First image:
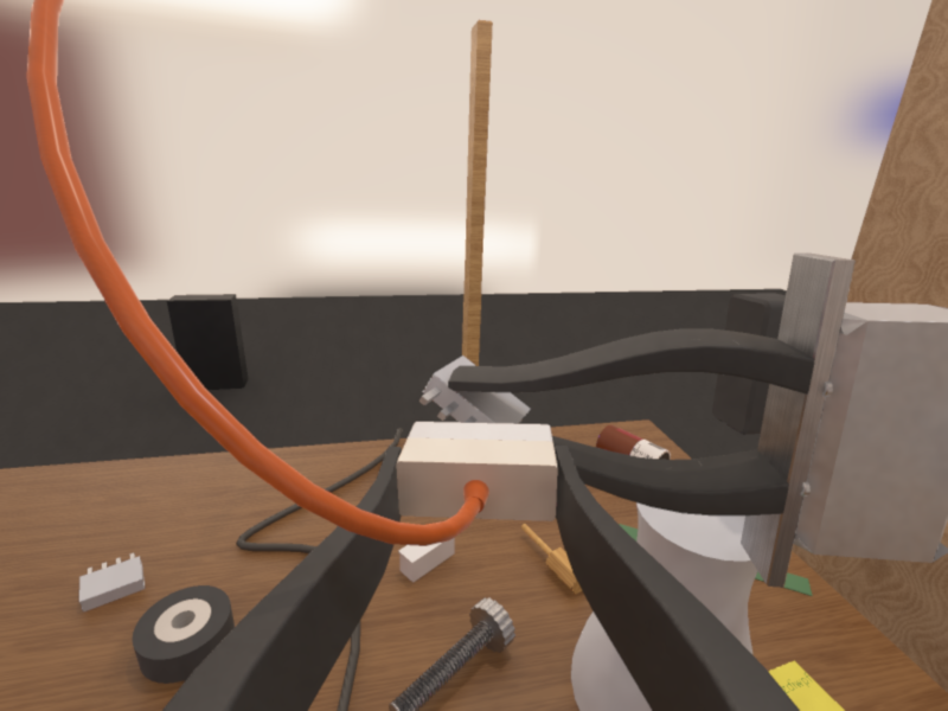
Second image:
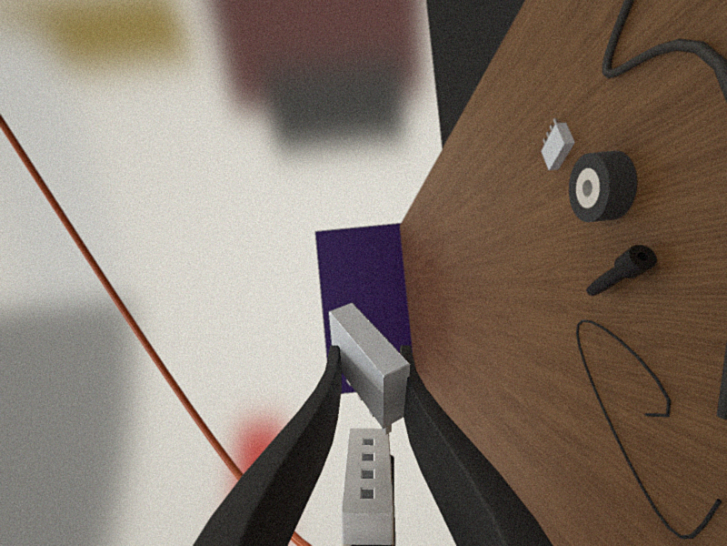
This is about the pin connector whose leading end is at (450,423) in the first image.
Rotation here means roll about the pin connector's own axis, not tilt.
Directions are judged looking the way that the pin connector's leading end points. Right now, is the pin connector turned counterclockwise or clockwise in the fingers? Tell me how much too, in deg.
31.8 deg counterclockwise

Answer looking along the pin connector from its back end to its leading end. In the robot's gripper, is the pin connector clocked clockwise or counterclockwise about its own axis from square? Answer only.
Counterclockwise

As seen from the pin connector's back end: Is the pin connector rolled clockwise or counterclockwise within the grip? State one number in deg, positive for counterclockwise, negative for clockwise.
31.8
